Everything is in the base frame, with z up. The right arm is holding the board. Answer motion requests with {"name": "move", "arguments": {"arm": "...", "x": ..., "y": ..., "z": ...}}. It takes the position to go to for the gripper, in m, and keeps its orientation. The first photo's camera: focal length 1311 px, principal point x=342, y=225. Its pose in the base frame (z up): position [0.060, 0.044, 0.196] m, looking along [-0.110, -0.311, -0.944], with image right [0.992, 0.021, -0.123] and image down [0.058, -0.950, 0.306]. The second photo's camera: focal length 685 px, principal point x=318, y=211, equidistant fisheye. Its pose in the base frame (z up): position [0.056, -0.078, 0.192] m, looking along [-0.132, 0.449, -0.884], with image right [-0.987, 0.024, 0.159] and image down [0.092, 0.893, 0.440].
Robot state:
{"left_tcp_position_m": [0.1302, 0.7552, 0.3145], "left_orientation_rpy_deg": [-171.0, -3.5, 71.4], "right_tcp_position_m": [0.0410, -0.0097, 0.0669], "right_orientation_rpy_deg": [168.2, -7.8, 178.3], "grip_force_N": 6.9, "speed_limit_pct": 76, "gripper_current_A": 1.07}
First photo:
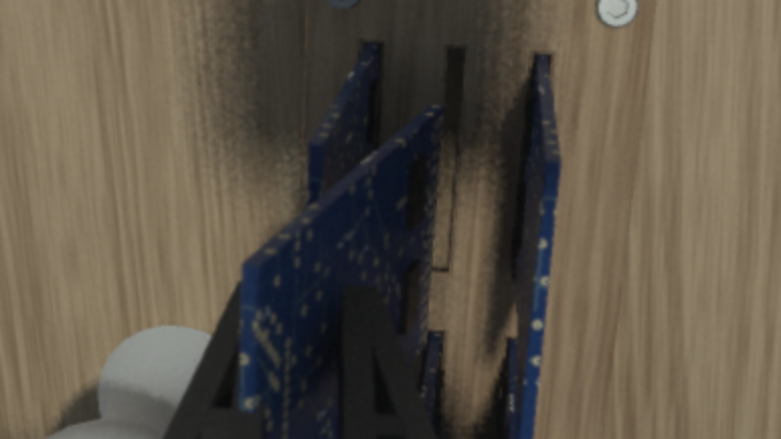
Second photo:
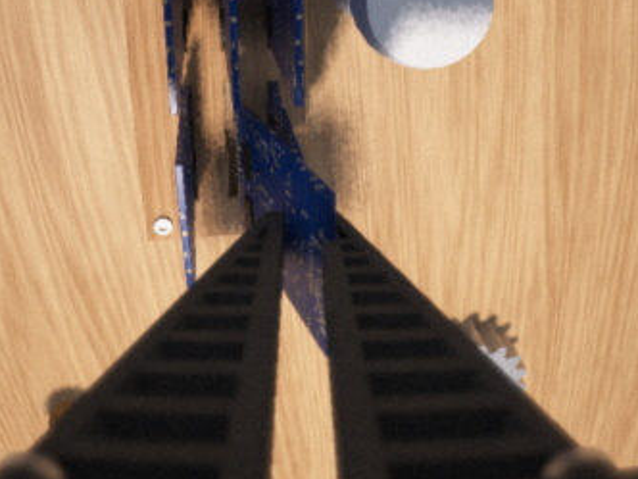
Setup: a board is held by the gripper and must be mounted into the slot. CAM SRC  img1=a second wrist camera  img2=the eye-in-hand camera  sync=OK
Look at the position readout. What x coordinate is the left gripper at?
0.1302 m

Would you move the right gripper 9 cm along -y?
{"name": "move", "arguments": {"arm": "right", "x": 0.0410, "y": -0.0997, "z": 0.0669}}

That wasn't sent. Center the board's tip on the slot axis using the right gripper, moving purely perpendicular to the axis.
{"name": "move", "arguments": {"arm": "right", "x": 0.0424, "y": -0.0071, "z": 0.0669}}
